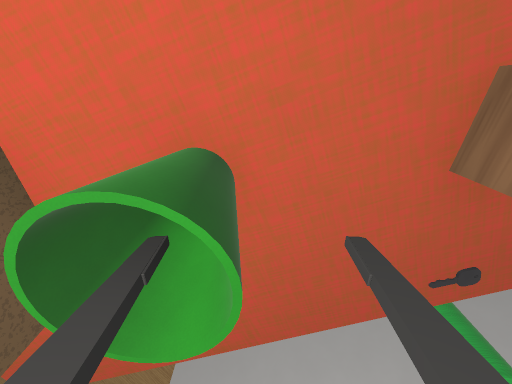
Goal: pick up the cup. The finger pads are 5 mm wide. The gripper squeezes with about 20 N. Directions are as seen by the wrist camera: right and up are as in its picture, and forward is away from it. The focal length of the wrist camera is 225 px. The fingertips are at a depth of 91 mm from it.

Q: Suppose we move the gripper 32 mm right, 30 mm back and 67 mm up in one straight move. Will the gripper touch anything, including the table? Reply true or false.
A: true

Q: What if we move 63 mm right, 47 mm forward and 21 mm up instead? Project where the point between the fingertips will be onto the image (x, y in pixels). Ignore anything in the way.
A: (360, 189)

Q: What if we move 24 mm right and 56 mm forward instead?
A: (293, 221)

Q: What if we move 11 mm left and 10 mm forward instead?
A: (231, 235)

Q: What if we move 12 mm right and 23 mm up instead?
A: (286, 183)
